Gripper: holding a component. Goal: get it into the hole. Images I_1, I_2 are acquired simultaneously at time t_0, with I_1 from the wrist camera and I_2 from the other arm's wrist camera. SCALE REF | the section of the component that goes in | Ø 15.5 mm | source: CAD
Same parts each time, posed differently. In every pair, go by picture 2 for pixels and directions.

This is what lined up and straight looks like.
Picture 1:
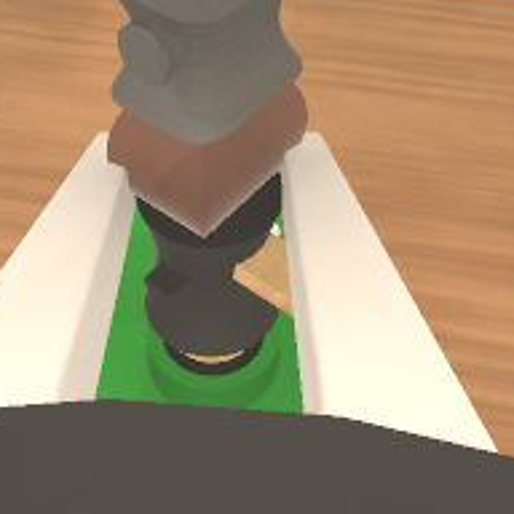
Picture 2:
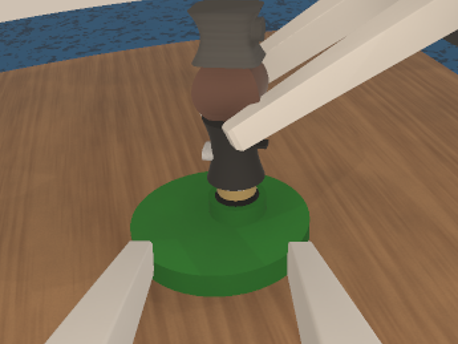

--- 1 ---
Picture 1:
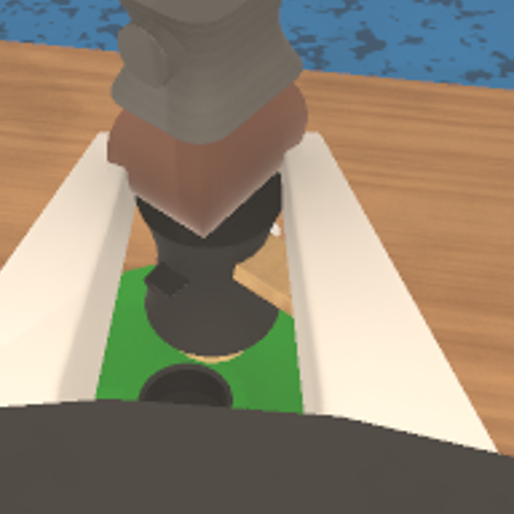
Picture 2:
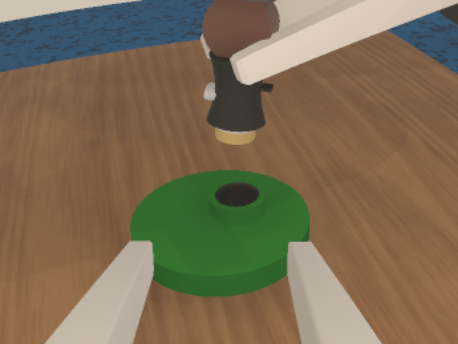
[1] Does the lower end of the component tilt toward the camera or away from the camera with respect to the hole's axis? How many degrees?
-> Toward, 3°

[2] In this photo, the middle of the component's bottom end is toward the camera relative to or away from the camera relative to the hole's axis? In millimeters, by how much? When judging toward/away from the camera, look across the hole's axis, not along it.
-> Away, 6.1 mm

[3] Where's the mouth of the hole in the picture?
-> [237, 194]

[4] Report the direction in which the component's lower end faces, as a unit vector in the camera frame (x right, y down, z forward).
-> [-0.06, 0.86, 0.51]

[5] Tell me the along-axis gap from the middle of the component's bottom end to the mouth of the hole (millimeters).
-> 22.4 mm

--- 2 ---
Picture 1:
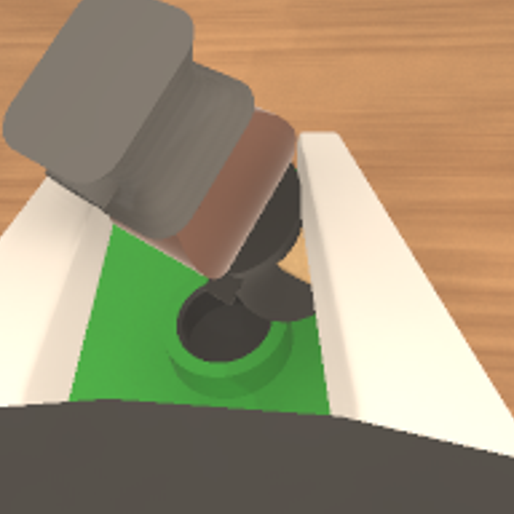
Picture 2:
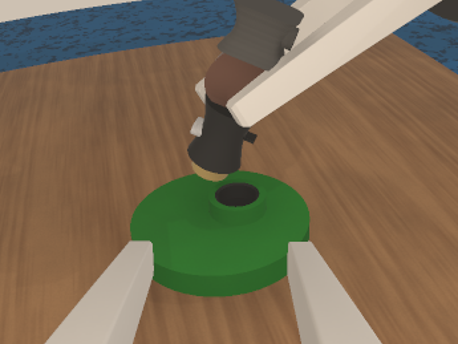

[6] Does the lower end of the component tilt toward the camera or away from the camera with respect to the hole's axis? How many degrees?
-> Away, 7°

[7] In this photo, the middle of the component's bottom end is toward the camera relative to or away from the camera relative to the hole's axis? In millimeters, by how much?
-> Away, 12.4 mm

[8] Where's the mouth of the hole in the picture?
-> [237, 194]

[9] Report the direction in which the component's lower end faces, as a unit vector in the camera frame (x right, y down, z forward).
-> [-0.30, 0.73, 0.61]

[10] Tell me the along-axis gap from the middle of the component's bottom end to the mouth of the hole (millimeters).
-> 5.0 mm

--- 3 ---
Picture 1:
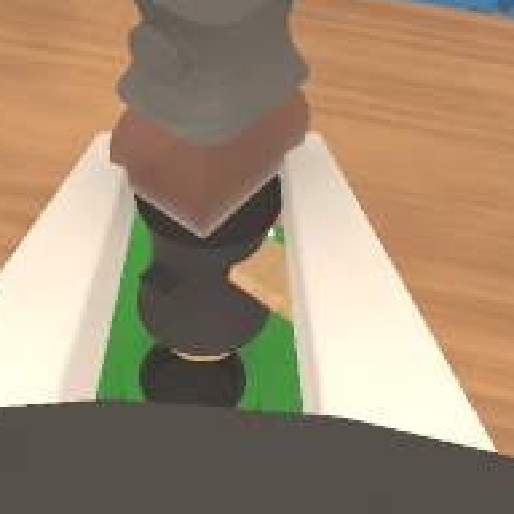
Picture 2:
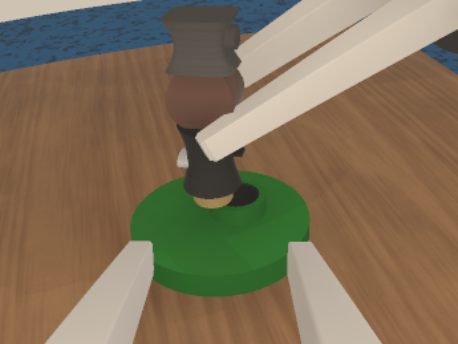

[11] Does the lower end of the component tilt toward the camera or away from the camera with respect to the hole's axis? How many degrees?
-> Away, 1°

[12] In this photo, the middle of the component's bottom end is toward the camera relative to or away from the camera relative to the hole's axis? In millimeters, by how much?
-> Toward, 2.4 mm

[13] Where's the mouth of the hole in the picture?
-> [237, 194]

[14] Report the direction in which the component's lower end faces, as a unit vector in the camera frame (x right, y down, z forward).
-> [0.04, 0.82, 0.57]

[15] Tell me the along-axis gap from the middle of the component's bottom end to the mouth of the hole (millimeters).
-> 1.0 mm

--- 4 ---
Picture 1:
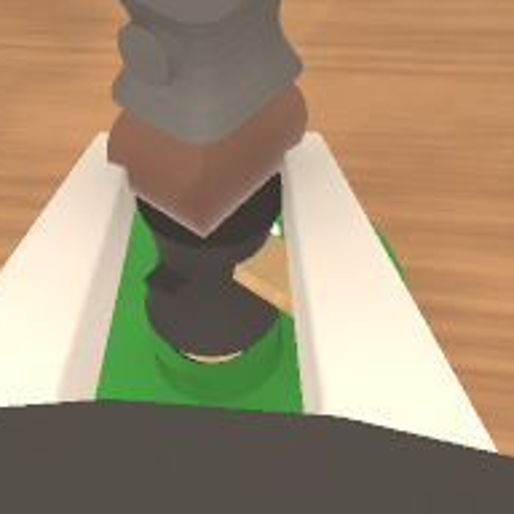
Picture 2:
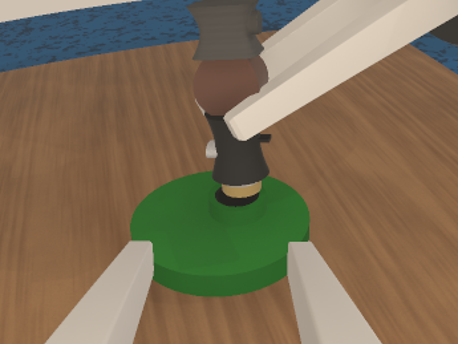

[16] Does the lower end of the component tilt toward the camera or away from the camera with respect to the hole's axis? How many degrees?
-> Toward, 6°

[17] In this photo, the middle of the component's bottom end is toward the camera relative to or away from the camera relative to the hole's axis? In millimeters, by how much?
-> Away, 1.0 mm

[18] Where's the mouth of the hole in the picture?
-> [237, 194]

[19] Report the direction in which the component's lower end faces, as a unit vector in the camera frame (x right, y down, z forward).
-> [0.09, 0.88, 0.46]

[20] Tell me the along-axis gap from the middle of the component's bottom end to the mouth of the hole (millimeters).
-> 1.7 mm
